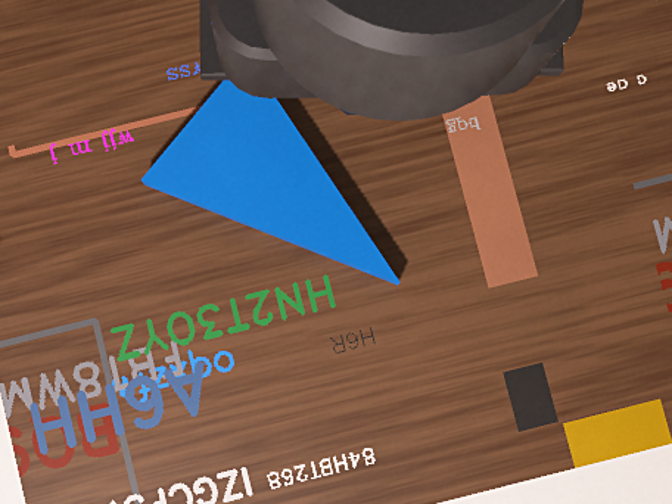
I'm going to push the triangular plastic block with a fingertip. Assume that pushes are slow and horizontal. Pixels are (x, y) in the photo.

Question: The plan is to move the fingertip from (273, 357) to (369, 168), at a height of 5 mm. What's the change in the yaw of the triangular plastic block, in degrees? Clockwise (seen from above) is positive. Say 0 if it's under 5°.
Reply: -41
